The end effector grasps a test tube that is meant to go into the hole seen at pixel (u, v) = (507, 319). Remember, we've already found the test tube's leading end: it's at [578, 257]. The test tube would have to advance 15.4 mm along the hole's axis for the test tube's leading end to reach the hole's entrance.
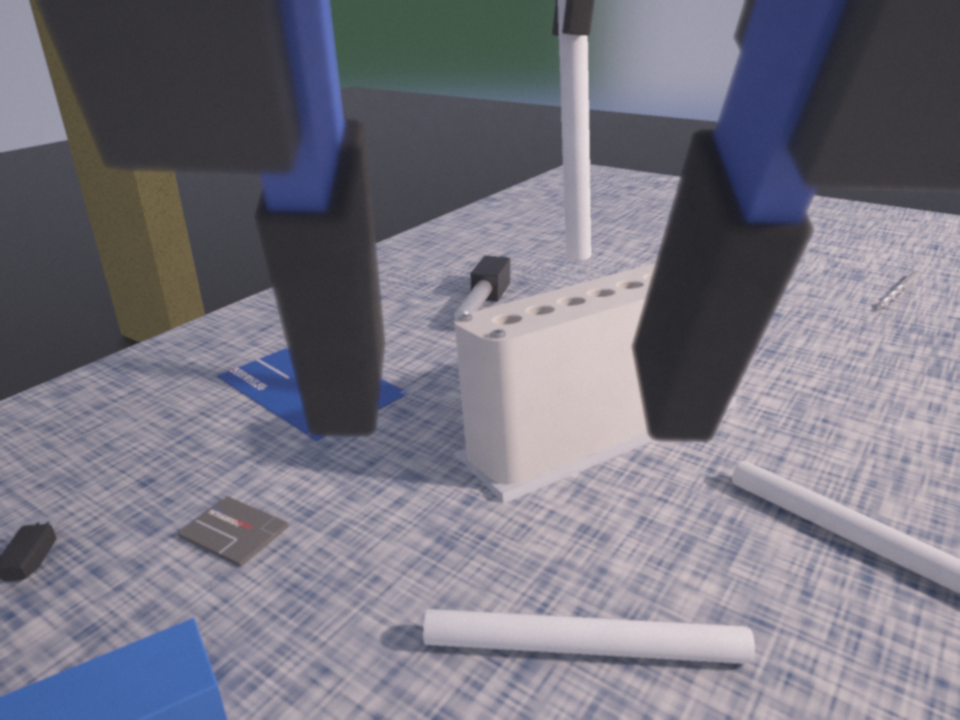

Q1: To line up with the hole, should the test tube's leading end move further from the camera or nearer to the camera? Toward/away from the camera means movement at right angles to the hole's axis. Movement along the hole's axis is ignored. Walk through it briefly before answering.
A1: Tip at [578, 257], hole at [507, 319]
Gap along the axis ≈ 15.4 mm
Pushed straight in, it lands at [579, 293]
Its miss has a component of 21.7 px further from the camera
Scale that way ≈ 0.81 px/mm
Offset = 21.7 / 0.81 = 26.8 mm
Answer: nearer

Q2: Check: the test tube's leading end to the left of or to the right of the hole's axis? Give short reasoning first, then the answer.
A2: Tip at [578, 257], hole at [507, 319]
Gap along the axis ≈ 15.4 mm
Pushed straight in, it lands at [579, 293]
Its miss has a component of 72.8 px to the right
Scale that way ≈ 2.52 px/mm
Offset = 72.8 / 2.52 = 28.9 mm
Answer: right

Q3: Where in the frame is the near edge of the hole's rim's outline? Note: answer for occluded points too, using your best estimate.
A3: [506, 324]

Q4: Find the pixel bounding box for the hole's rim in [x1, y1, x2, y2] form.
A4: [493, 314, 521, 324]

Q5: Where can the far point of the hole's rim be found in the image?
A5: [507, 314]

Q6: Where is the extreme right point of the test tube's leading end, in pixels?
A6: [589, 257]

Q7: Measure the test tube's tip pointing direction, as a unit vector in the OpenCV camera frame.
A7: [0.07, 0.92, 0.37]
